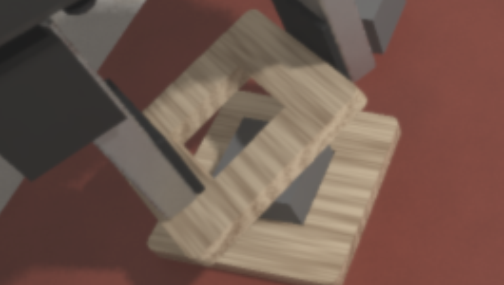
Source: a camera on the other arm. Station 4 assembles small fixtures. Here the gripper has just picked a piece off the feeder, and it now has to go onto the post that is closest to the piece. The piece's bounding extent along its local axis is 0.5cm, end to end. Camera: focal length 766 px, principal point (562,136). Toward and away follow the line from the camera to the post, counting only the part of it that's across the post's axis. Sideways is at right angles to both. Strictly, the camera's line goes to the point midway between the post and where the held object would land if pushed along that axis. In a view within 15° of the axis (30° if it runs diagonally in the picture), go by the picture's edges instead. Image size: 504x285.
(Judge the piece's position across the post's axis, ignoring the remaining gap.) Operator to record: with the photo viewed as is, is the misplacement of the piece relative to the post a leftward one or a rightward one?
Leftward
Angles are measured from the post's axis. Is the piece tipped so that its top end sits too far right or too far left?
left
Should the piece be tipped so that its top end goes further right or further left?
right
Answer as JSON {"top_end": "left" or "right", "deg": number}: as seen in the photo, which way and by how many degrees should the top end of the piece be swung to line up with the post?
{"top_end": "right", "deg": 15}
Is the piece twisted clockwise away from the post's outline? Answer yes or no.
Yes
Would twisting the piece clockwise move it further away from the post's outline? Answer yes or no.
Yes
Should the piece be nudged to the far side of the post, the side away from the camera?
No
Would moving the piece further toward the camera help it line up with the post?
Yes
